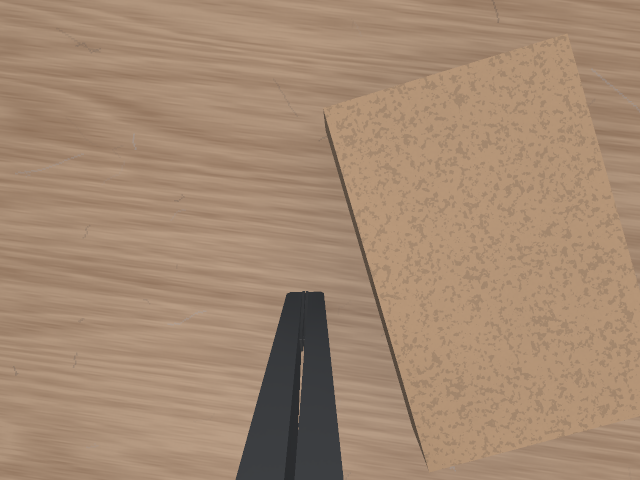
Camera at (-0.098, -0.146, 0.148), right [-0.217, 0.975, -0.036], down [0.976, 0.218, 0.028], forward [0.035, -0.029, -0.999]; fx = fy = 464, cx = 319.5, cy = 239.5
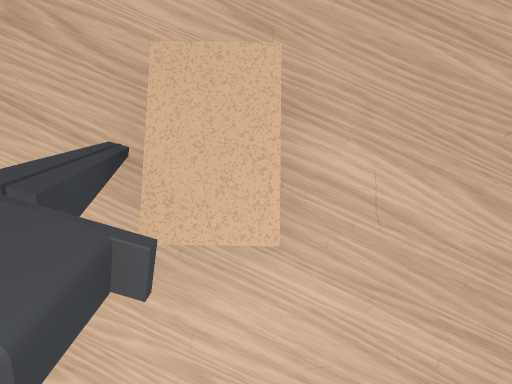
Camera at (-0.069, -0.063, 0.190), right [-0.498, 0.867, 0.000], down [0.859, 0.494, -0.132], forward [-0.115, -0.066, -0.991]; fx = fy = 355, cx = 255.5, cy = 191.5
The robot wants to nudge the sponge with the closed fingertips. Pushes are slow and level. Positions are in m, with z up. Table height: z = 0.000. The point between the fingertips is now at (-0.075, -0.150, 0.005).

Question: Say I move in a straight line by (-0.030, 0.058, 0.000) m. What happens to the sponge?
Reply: It slides along with almost no turn.

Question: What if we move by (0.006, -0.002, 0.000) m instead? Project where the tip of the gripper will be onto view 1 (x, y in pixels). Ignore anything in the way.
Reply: (295, 315)

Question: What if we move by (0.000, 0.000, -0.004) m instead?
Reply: (306, 294)

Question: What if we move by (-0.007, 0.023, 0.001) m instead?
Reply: (385, 291)
